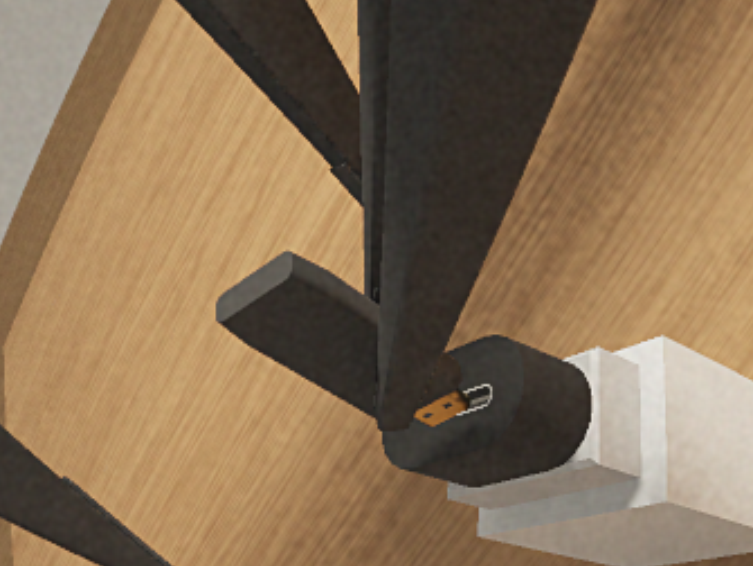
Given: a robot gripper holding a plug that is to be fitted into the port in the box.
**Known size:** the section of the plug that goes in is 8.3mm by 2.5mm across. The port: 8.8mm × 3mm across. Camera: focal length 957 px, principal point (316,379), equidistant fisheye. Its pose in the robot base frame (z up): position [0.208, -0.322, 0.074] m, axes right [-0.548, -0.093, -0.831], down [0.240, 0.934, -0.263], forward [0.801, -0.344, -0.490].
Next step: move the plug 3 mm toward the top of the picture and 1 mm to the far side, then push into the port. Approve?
Not yet. Swing the plug's back end 10 degrees toward the bottom of the picture and 10 degrees to the far side, pivoting on its leading end. Roll it 17 degrees clockwise, as seen from its back end. Then make that move, and push it straight in.

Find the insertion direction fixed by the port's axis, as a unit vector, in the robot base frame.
[0.00, 0.00, -1.00]

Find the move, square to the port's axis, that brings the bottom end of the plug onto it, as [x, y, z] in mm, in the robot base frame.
[0.2, -3.1, 0.0]

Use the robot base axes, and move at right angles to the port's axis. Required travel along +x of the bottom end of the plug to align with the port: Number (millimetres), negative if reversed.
0

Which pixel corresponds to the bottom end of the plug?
(449,411)

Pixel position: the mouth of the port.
(471,400)

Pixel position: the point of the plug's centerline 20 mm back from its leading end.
(363,357)

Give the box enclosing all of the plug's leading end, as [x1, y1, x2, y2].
[427, 396, 472, 427]

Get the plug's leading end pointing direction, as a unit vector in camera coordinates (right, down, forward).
[0.67, 0.39, 0.62]

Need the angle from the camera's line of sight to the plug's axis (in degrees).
44

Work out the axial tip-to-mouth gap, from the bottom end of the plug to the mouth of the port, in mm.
4

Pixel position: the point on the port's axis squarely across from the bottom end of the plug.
(449,392)

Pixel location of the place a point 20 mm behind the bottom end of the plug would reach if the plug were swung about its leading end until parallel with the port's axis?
(340,376)

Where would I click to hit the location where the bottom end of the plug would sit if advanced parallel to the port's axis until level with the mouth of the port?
(471,418)
